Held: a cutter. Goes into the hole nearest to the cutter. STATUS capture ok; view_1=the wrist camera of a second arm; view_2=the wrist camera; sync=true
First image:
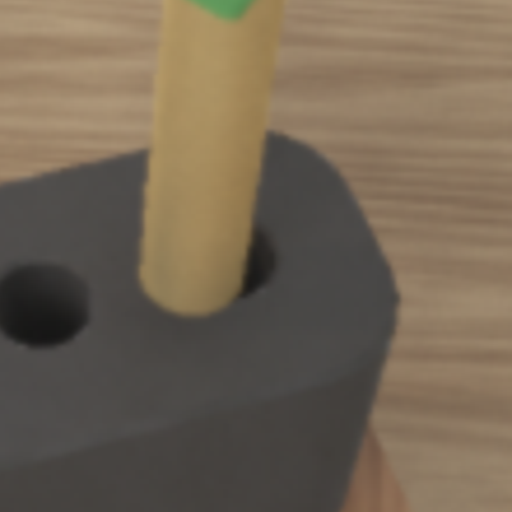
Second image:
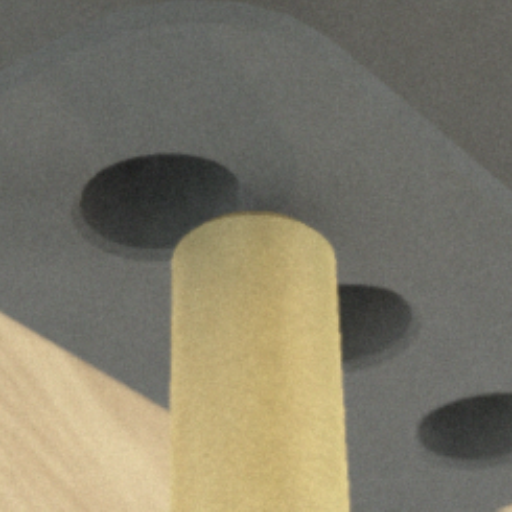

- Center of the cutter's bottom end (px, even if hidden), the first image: (190, 280)
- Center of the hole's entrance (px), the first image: (224, 254)
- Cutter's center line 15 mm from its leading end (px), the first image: (203, 170)
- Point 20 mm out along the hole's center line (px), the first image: (243, 118)
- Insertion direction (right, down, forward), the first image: [0.00, 0.57, 0.82]
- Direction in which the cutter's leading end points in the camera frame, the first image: [-0.01, 0.63, 0.77]
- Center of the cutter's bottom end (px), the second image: (253, 247)
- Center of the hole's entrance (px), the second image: (162, 209)
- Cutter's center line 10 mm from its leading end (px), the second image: (256, 403)
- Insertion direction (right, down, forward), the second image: [-0.05, -0.71, 0.71]
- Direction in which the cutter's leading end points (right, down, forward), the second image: [0.03, -0.72, 0.69]
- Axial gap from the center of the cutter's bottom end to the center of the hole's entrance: 1.8 mm
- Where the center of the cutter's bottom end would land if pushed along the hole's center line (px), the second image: (250, 222)
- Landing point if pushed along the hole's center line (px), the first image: (189, 291)

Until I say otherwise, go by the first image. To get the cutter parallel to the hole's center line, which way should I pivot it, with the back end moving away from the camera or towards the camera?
Towards

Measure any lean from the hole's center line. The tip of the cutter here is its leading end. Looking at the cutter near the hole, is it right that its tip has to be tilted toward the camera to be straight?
No

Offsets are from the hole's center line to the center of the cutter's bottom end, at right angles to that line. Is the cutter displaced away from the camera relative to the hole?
No

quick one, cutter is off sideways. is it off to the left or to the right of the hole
to the left
